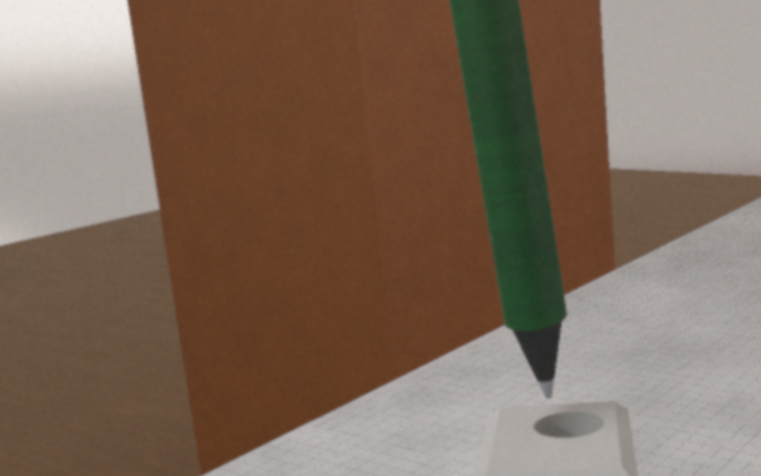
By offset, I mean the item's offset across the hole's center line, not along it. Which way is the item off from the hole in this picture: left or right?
left

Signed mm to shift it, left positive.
-3.1 mm

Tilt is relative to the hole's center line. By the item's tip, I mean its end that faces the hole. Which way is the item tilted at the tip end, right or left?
Right

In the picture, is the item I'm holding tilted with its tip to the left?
No

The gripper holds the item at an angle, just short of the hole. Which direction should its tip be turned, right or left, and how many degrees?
Left, 6 degrees

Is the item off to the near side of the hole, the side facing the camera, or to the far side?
far

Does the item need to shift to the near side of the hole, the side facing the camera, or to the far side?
near

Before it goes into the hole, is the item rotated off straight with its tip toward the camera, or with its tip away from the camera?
It's rotated with its tip away from the camera.

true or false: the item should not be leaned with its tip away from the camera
true
